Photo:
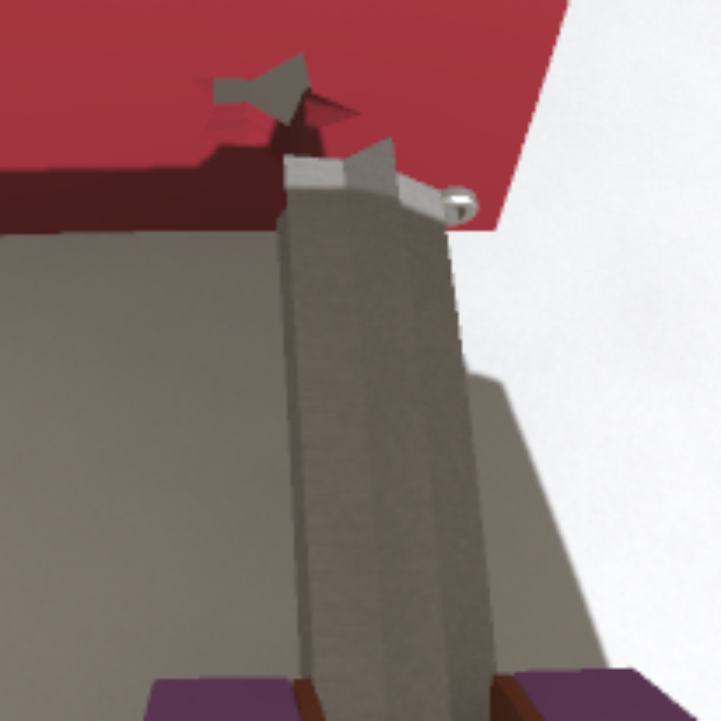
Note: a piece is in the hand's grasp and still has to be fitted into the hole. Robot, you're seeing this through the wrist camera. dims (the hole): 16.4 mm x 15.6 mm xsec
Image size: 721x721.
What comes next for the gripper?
Shift the piece 7 mm left and 2 mm toward the camera. Then push it straight in.
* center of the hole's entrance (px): (267, 113)
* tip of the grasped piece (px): (352, 182)
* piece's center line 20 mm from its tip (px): (370, 382)
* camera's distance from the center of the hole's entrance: 12.1 cm
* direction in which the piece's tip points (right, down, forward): [-0.01, -0.92, 0.39]
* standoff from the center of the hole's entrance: 7 mm
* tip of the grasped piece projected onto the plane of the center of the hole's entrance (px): (345, 121)
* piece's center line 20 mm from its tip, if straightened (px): (370, 382)
